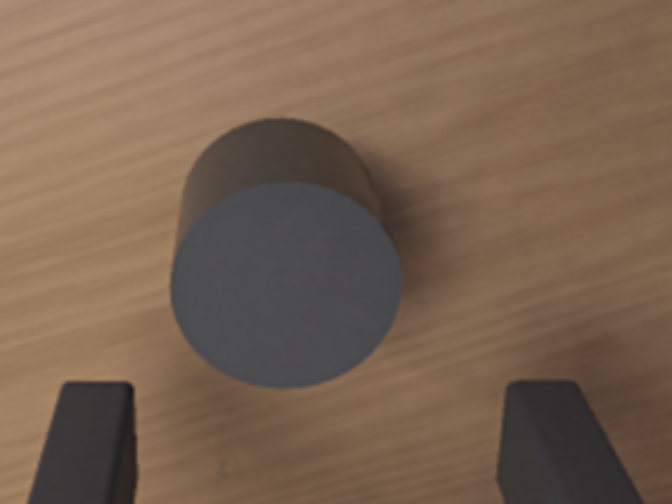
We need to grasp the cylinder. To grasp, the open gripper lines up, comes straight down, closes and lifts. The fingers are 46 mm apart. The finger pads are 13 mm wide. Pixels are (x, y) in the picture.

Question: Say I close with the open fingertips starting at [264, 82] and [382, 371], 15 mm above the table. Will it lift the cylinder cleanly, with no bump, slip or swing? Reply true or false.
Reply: true
